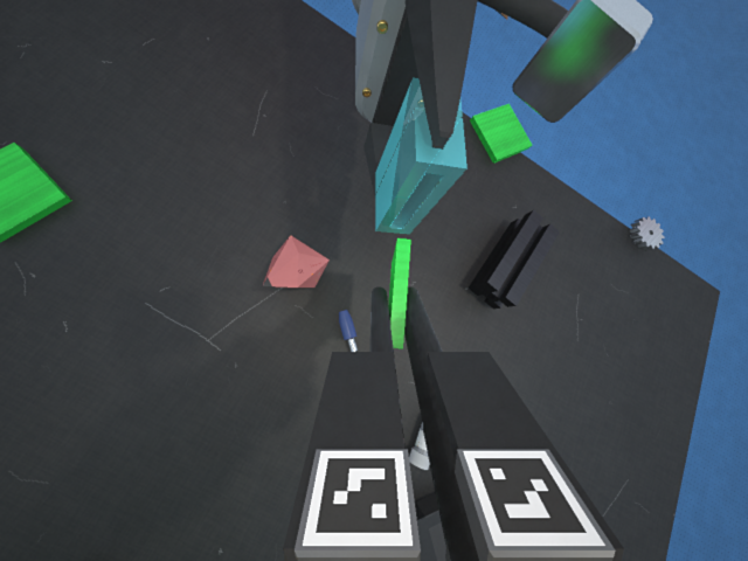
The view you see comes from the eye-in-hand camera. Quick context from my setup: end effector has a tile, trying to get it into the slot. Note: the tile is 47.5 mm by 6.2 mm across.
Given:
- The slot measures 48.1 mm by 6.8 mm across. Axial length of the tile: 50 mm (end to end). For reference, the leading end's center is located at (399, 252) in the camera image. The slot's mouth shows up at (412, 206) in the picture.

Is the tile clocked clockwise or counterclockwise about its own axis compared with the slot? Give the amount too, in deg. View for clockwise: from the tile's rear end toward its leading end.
13 deg counterclockwise
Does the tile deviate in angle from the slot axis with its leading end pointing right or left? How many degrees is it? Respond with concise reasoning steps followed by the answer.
Leading end at (399, 252)
30 mm back along its center line: (395, 307)
If it were straight, that would be at (401, 307)
The difference has a component of 5.6 px left
At about 1.92 px/mm, that's 5.6 / 1.92 = 2.9 mm
Its rear end leans asin(2.9 / 30) = 6° that way, so its leading end points right
=> 6 deg right
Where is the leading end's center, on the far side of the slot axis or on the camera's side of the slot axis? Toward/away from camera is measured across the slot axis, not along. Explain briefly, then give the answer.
Leading end at (399, 252), slot at (412, 206)
Gap along the axis ≈ 9.5 mm
Pushed straight in, it lands at (399, 236)
Its miss has a component of 28.8 px away from the camera
Scale that way ≈ 0.86 px/mm
Offset = 28.8 / 0.86 = 33.5 mm
=> far side
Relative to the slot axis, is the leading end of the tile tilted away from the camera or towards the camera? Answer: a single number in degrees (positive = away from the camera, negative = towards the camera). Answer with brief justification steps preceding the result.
If it were straight, the tile would be seen about 71° from end-on
It's seen about 74° from end-on
Its rear end leans 74 - 71 = 3° away from the camera, so its leading end points towards the camera
=> -3
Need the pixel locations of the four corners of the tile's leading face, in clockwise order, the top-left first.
(397, 238), (410, 239), (401, 263), (391, 262)
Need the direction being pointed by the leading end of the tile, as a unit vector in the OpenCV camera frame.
[0.09, -0.98, 0.17]
